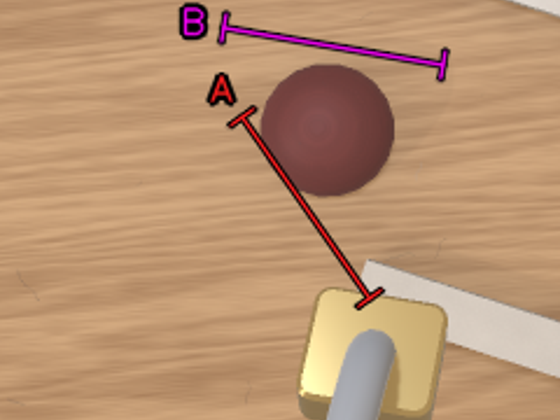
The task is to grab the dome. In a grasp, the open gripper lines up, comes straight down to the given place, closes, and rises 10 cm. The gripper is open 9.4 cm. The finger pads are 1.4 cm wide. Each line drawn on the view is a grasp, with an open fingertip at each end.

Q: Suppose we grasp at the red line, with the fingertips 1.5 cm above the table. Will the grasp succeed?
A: No.
